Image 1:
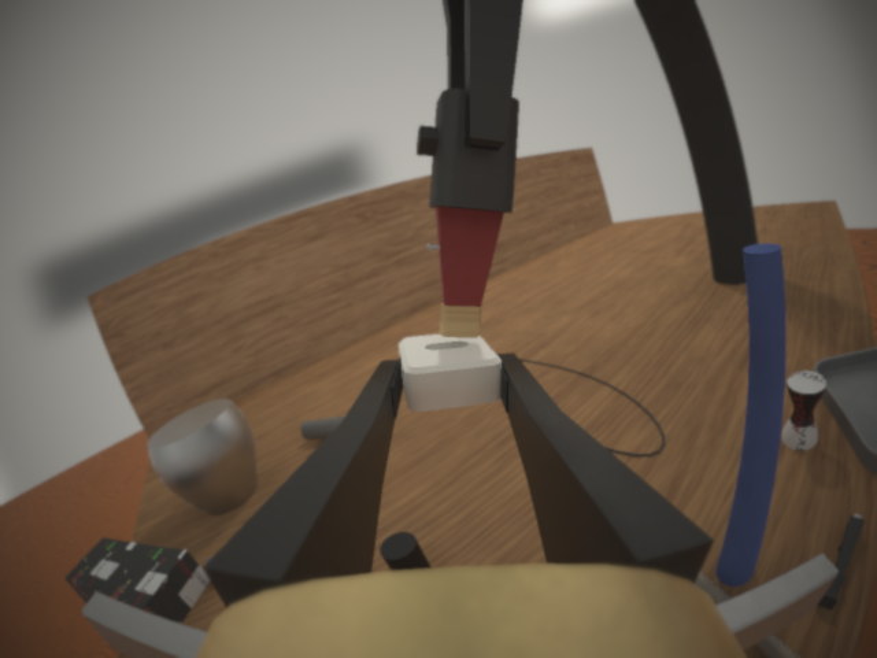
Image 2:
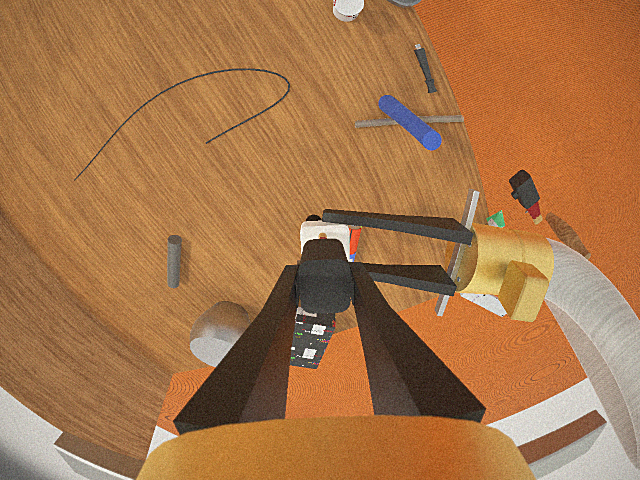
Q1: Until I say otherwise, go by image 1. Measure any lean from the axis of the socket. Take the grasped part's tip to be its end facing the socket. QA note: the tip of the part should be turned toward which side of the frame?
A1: Right
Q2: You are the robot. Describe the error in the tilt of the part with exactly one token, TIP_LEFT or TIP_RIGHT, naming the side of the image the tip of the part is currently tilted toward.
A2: TIP_LEFT
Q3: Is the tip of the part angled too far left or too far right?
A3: Too far left
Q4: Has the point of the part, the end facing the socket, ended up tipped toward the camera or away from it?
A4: Toward the camera
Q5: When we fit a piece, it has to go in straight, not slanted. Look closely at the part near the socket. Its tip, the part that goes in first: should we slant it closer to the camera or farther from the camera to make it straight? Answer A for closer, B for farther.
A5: B
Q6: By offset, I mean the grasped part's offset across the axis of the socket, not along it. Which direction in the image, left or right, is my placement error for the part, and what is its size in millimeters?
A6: Right, 5.0 mm
